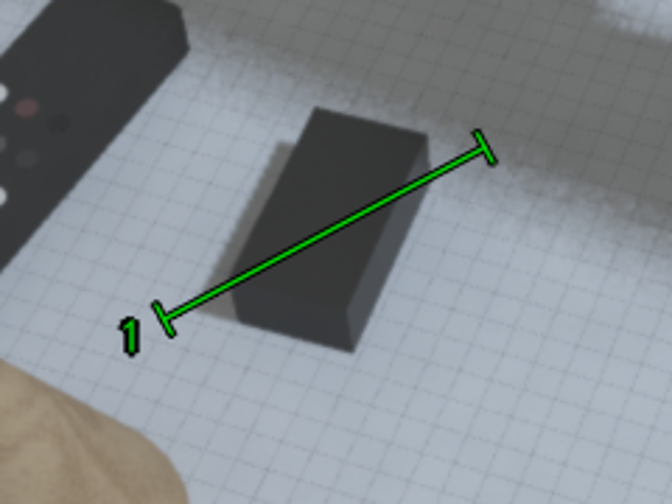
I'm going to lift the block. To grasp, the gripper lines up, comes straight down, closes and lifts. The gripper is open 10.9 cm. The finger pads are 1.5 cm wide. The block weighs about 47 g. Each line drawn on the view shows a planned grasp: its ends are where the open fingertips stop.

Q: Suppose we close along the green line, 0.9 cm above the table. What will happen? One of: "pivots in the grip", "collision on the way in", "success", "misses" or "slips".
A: success
